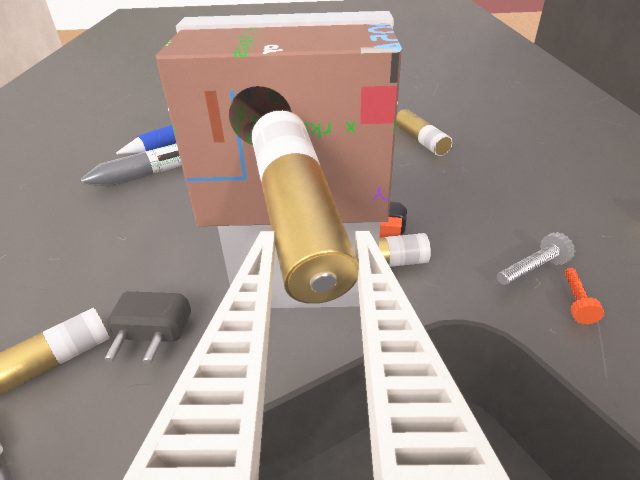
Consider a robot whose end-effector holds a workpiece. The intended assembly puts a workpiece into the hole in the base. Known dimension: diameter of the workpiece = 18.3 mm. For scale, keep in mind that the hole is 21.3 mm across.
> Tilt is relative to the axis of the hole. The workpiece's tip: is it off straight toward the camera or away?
Toward, by 3°.
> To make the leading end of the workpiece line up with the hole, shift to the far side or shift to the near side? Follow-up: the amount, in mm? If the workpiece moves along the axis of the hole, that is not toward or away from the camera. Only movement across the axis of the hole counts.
3.0 mm to the near side
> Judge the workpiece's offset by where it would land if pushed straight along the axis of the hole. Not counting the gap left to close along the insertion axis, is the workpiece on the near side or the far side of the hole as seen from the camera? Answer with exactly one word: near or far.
far
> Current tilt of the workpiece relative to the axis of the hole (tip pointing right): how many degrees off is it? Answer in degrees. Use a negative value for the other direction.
-14
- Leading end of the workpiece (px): (279, 135)
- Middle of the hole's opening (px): (260, 117)
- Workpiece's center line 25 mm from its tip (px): (292, 179)
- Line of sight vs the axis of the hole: 24°
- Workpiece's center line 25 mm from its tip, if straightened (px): (272, 172)
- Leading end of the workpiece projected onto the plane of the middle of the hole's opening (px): (279, 131)
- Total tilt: 14°
